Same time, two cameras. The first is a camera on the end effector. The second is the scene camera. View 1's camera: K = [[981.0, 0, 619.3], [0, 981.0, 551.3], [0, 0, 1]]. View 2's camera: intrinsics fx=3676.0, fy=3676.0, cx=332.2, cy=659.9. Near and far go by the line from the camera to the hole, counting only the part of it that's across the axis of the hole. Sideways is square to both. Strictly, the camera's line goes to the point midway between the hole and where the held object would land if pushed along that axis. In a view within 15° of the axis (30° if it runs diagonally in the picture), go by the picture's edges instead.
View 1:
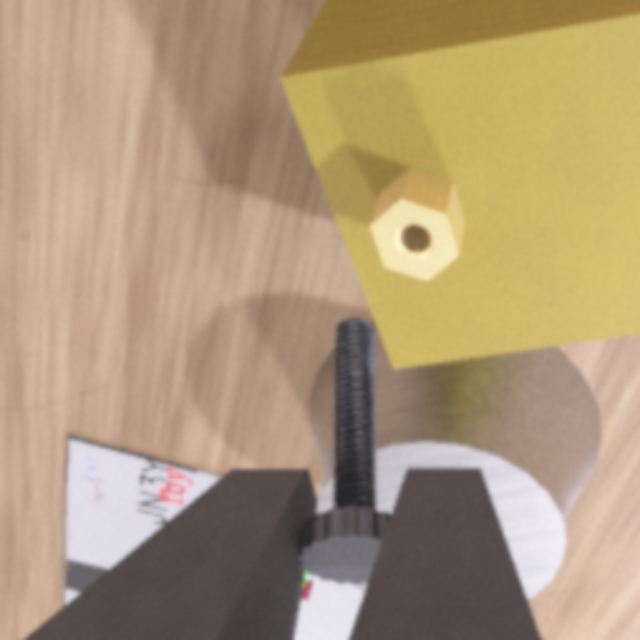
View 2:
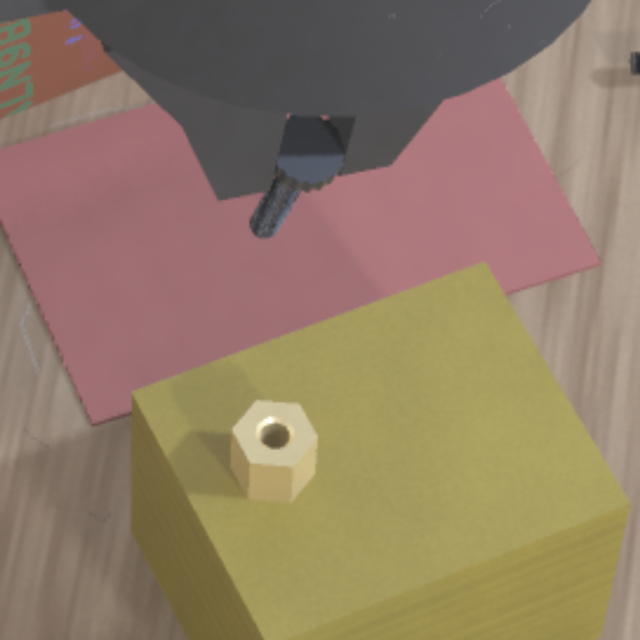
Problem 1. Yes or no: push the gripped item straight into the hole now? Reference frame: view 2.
No. Tilt the gripped item's tail end 11° left and 14° farther from the camera, pivoting on its tip. Move the gripped item 3.2 mm right and 9.0 mm closer to the camera. Then slide it straight in.
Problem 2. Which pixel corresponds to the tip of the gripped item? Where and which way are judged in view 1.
x=355, y=329
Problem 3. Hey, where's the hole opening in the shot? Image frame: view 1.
x=414, y=241
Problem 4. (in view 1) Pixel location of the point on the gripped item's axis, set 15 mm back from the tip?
x=355, y=452
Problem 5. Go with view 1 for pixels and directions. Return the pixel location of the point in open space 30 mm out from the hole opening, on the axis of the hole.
x=380, y=374
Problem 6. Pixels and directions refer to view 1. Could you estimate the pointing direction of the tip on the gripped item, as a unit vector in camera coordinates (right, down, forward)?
[-0.12, -0.88, 0.46]
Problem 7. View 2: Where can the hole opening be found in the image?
x=274, y=433
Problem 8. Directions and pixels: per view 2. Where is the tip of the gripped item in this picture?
x=263, y=225
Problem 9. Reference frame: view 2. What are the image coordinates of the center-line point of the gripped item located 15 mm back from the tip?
x=288, y=182
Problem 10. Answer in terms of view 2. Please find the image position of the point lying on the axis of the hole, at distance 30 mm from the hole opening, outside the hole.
x=283, y=308
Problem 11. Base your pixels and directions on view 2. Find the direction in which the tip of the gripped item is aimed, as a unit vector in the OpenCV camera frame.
[-0.23, 0.25, 0.94]
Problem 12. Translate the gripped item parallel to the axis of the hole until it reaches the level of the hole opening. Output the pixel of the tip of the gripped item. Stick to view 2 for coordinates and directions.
x=255, y=377
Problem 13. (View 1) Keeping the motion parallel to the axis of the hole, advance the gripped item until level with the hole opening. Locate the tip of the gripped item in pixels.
x=403, y=171
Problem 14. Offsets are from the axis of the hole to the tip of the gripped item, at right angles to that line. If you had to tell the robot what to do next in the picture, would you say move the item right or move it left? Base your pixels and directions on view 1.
I'd say move it right.
